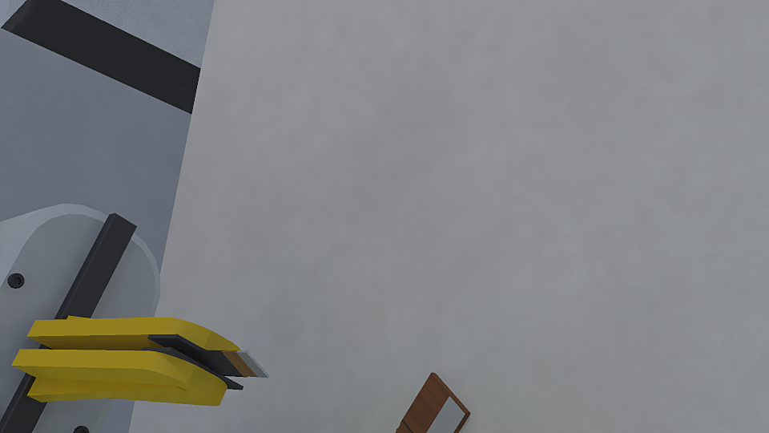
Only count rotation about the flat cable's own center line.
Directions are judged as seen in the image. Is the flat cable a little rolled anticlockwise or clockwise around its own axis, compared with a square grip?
clockwise
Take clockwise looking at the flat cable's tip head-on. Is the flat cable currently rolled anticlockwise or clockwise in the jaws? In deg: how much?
clockwise, 17°
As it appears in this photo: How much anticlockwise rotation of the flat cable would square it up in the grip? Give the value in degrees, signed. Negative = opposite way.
17
